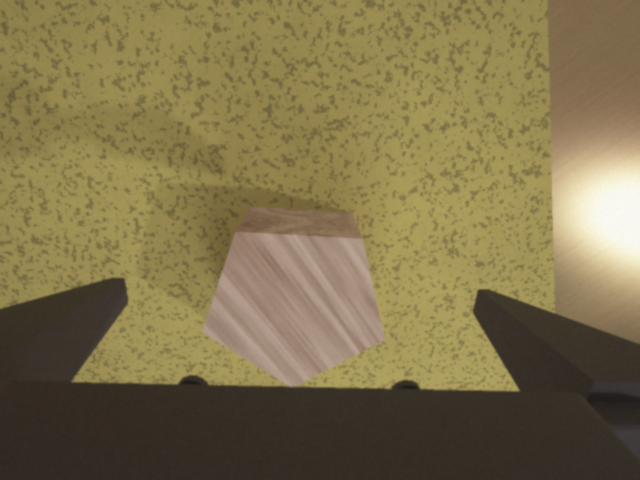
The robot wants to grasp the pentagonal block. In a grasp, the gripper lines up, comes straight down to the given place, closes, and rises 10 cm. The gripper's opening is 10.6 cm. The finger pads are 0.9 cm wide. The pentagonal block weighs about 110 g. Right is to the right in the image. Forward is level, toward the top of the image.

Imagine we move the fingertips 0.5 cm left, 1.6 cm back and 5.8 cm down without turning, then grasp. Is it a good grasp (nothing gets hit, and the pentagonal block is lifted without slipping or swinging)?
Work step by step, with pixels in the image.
Open fingertips: (183, 258) and (406, 266)
Their height above the table: 2.3 cm
Way in: clear.
The fingers overlap it by 1.5 cm from their tips.
Width at the pads: 6.8 cm
Once gripped, the pads press on it about 20° from head-on.
Weight: about 110 g
Center of mass: (297, 289), 1.7 cm horizontally from the middle of where it's gripped
The pads can hold that.
Answer: Yes

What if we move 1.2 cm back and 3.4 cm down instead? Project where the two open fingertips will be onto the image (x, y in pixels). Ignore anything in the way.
(173, 274) and (434, 282)

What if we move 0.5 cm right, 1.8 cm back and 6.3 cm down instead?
(207, 258) and (423, 265)
